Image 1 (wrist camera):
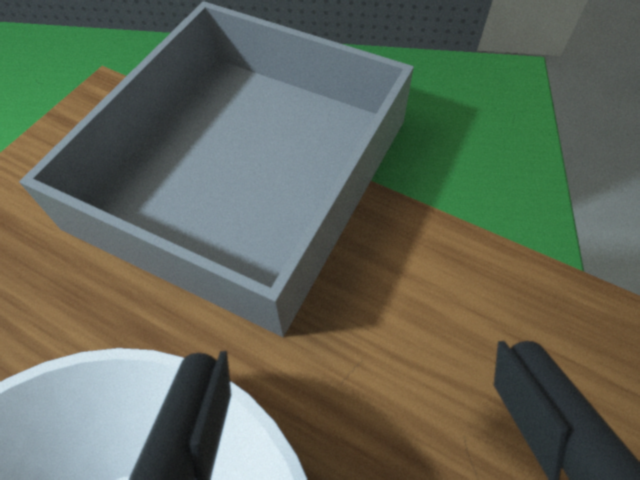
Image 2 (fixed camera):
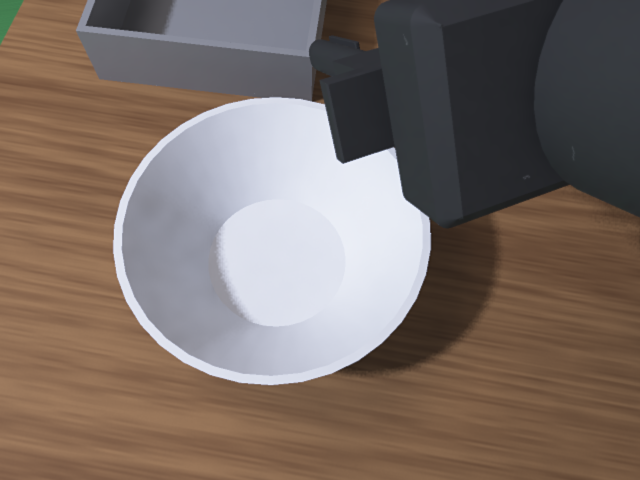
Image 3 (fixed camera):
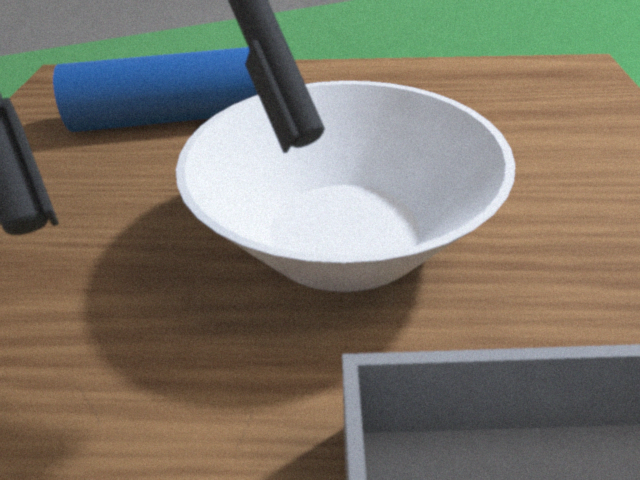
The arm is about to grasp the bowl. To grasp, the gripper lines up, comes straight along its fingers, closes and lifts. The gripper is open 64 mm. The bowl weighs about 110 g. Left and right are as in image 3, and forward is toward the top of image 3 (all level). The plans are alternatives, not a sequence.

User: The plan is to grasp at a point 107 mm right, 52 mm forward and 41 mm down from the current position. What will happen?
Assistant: It slips out as the fingers close.

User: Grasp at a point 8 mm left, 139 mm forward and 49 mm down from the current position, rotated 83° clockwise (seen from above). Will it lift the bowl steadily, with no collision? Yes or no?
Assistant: No

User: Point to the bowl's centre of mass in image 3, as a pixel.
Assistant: (343, 200)

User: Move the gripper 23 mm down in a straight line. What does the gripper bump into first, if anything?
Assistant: Nothing

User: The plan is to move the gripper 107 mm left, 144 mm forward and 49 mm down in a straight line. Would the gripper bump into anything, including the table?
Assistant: No
